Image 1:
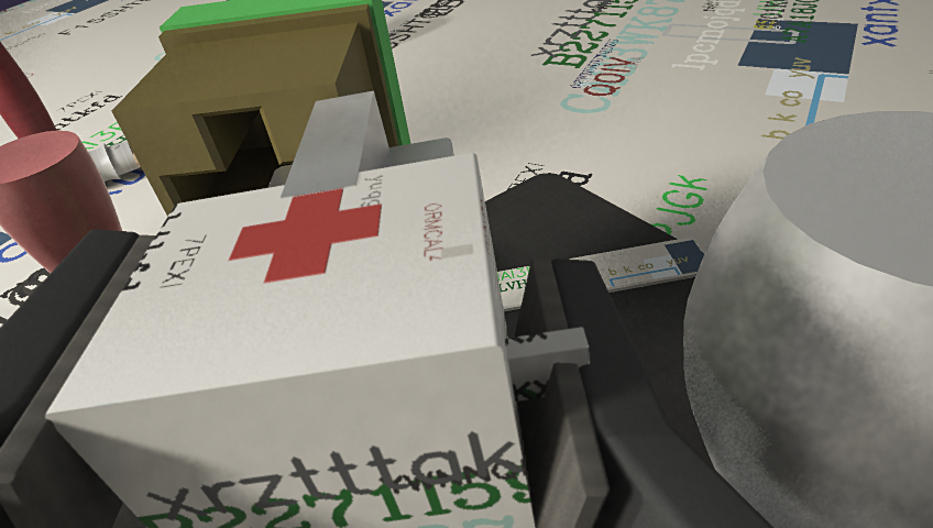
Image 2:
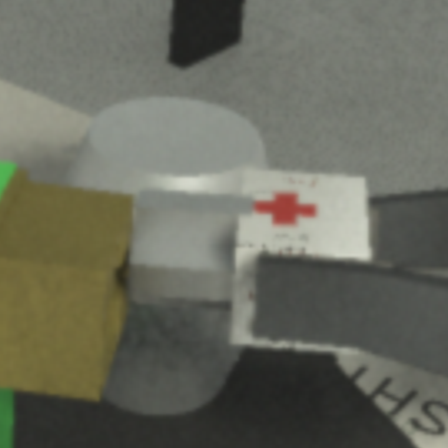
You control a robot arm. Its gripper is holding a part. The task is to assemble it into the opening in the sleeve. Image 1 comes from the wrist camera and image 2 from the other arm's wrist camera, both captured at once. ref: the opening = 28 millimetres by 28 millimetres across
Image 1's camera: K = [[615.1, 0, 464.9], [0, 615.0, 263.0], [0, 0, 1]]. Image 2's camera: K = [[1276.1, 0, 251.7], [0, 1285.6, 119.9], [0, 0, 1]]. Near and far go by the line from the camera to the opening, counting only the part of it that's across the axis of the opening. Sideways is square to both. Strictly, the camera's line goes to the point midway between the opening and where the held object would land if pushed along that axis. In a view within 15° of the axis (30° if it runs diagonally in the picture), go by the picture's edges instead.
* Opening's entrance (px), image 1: (260, 194)
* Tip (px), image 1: (370, 174)
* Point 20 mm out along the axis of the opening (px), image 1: (224, 273)
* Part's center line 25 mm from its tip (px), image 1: (355, 271)
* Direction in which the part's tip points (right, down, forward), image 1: [-0.05, -0.61, 0.79]
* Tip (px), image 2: (135, 245)
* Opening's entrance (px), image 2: (117, 294)
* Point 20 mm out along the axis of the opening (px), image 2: (203, 306)
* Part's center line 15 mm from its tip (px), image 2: (197, 250)
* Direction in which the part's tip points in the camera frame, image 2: [-1.00, -0.07, 0.02]
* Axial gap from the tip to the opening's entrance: 0.9 mm
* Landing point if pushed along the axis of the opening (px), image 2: (132, 245)
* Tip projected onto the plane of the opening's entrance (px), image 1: (370, 171)

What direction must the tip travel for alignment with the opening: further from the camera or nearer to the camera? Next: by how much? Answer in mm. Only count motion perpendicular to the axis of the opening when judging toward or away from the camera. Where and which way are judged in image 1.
11.4 mm further

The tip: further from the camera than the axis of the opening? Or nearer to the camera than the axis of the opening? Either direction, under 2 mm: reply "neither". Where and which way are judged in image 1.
Nearer

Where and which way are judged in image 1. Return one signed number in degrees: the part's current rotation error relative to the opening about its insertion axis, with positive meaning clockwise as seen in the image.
-2

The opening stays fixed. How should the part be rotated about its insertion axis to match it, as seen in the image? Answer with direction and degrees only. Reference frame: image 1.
clockwise 2 degrees

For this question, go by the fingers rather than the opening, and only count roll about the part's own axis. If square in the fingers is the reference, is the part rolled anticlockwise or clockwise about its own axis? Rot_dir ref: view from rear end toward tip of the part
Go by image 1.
Anticlockwise

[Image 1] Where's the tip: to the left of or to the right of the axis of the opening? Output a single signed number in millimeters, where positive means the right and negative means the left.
+15.3

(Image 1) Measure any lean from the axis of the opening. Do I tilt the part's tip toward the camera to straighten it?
Yes.

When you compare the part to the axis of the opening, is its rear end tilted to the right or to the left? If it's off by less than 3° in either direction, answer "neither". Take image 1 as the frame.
neither

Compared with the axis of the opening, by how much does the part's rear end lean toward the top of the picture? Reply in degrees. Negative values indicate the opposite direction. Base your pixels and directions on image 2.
+3

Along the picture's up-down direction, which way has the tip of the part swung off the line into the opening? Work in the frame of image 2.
Downward
